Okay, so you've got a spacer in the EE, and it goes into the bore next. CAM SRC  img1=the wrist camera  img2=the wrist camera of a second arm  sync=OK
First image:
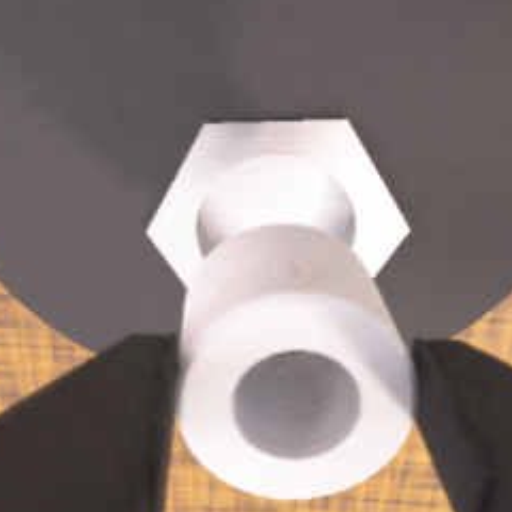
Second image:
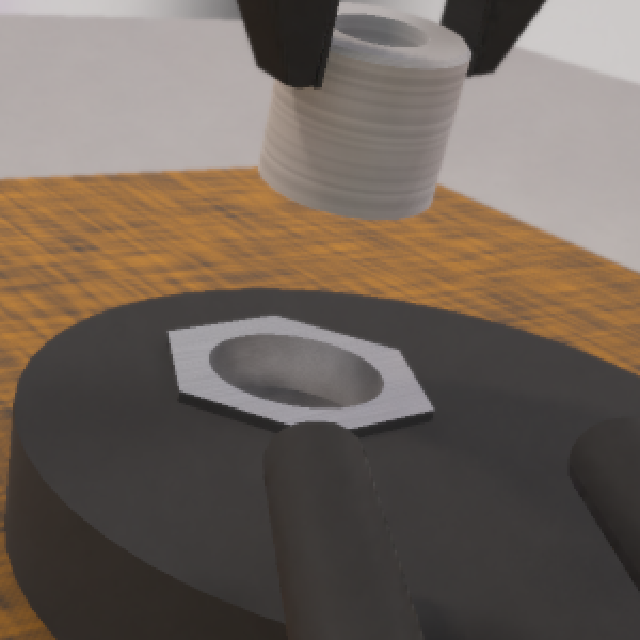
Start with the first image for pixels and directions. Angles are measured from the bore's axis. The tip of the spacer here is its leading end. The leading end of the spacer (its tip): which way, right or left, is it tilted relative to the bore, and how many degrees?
Left, 3°
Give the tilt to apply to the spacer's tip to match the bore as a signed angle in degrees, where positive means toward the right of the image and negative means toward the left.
+3°
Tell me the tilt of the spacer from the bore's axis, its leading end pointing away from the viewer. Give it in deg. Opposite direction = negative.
7
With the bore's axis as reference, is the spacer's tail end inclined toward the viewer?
yes
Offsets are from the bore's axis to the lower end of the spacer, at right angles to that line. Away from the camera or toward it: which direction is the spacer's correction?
Away from the camera.
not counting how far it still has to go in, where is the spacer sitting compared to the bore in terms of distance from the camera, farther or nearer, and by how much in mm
nearer, 4.3 mm
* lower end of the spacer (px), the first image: (280, 313)
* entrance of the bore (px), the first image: (275, 231)
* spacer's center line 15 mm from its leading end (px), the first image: (288, 361)
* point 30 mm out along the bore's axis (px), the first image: (276, 310)
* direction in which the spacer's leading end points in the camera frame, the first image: [0.04, -0.40, 0.92]
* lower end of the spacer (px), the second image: (345, 181)
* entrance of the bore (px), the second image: (296, 369)
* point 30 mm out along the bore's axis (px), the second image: (323, 215)
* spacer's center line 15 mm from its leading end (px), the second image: (364, 97)
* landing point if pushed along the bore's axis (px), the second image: (308, 379)
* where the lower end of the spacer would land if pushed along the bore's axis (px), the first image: (277, 212)
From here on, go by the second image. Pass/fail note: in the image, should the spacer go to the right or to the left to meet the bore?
To the left
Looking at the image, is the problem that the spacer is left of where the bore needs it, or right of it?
It's right of it.
